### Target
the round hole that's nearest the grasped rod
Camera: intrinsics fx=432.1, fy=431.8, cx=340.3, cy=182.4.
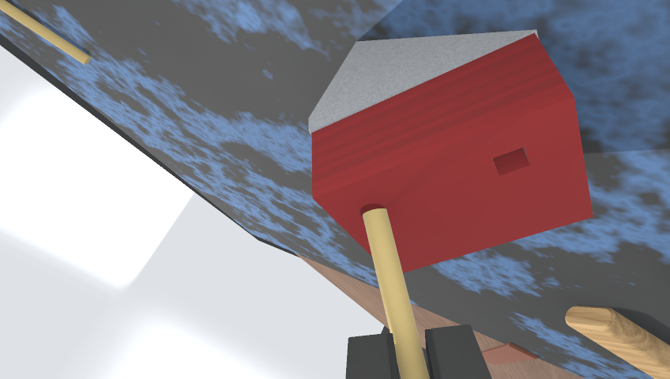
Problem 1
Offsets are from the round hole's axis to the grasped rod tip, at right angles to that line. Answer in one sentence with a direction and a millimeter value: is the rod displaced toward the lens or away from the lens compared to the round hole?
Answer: It is displaced 1.1 mm toward the lens.
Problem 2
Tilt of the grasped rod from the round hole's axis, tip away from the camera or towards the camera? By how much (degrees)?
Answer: towards, 21 degrees
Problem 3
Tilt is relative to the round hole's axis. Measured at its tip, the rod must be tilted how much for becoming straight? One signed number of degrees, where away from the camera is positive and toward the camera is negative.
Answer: +21°
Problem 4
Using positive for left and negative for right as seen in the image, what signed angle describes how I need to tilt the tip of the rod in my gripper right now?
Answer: -6°
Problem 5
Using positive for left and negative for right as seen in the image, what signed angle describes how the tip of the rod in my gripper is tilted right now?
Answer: 6°
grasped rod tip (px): (374, 212)
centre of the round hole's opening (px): (372, 211)
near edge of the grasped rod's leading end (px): (374, 209)
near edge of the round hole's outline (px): (371, 203)
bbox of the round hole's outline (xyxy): [359, 203, 385, 219]
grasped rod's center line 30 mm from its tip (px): (412, 366)
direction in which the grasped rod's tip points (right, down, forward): [-0.21, -0.92, 0.33]
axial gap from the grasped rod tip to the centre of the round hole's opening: 1.1 mm
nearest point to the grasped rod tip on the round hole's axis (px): (372, 215)
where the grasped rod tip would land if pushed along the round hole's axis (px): (374, 208)
